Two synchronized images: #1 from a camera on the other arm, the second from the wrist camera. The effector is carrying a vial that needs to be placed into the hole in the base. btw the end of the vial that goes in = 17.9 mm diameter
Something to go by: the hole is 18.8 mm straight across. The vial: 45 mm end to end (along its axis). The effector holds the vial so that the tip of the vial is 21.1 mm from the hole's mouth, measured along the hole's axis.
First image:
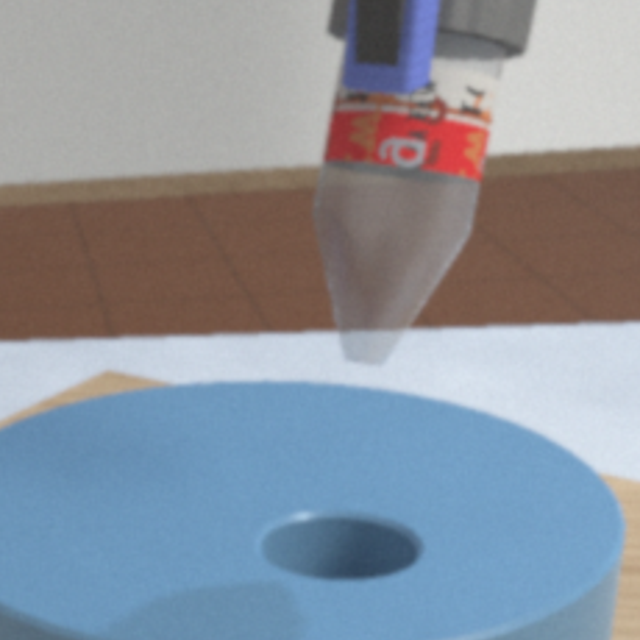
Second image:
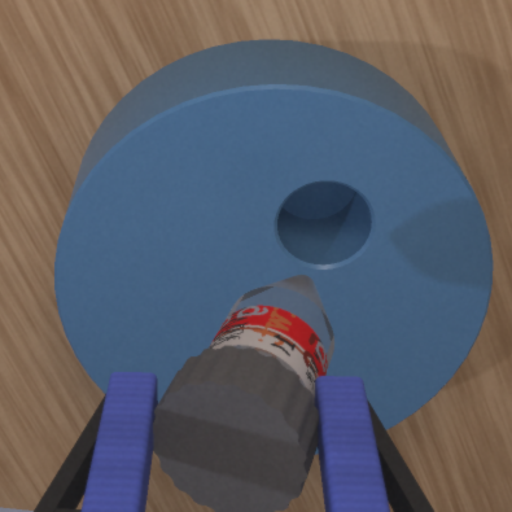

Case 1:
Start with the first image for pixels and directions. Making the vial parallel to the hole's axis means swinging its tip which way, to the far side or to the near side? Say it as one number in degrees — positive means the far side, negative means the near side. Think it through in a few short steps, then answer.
If it were straight, the vial would be seen about 71° from end-on
It's seen about 88° from end-on
Its back end leans 88 - 71 = 17° to the far side, so its tip points to the near side
Final answer: 17

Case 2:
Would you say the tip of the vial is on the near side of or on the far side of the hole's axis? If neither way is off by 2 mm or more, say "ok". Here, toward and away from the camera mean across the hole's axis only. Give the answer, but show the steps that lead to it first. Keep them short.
The first image: tip at (363, 362), hole at (338, 543)
The second image: tip at (302, 285), hole at (324, 226)
Let g be the gap along the axis, d the offset away from the first image's camera, and s the offset to the right in the first image
s ≈ 1.9 mm
In the first image it looks 21.6 mm out along the axis: 0.91 g + 0.42 d = 21.6
In the second image it looks -6.1 mm across the axis (right is positive): -0.99 d - 0.12 s = -6.1
Solving: g = 21.0 mm, d = 5.9 mm
Final answer: far side
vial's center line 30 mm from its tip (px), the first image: (413, 102)
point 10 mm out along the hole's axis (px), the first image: (341, 467)
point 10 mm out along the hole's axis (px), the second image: (330, 251)
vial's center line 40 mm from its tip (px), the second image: (237, 427)
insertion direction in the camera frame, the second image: [0.02, -0.39, 0.92]
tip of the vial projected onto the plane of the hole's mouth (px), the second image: (293, 227)
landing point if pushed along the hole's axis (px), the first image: (355, 524)
